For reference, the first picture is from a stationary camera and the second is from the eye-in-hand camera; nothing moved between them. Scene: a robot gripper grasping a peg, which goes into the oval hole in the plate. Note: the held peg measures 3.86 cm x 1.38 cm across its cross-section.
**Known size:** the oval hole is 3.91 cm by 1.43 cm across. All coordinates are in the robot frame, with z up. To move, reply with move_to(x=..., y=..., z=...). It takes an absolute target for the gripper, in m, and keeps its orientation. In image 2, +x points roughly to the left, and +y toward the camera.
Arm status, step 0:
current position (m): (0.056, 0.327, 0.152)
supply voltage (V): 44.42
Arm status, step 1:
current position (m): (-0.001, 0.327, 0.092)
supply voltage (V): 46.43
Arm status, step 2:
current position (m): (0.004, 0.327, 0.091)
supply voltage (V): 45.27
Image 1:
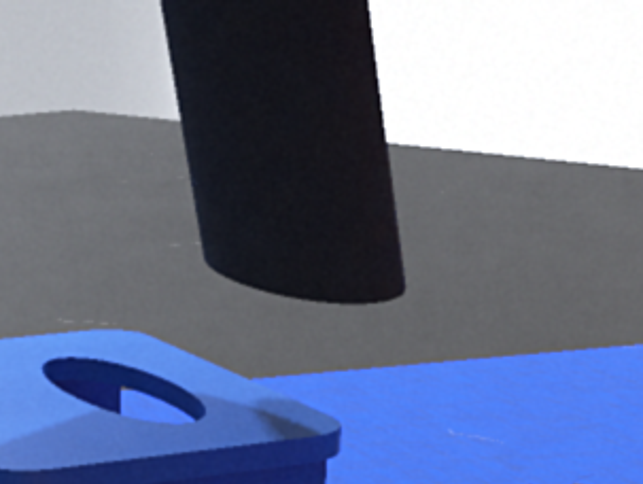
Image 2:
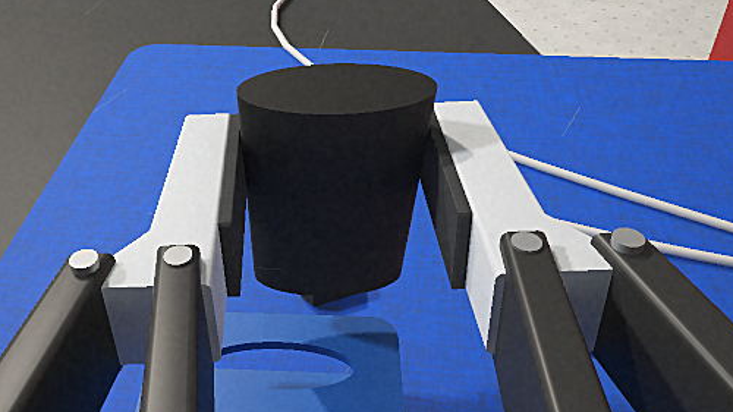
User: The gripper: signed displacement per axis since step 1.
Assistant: (0.005, 0.000, -0.001)
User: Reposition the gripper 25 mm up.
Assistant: move_to(x=0.004, y=0.327, z=0.116)
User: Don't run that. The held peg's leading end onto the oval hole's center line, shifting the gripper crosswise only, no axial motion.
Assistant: move_to(x=0.019, y=0.343, z=0.091)
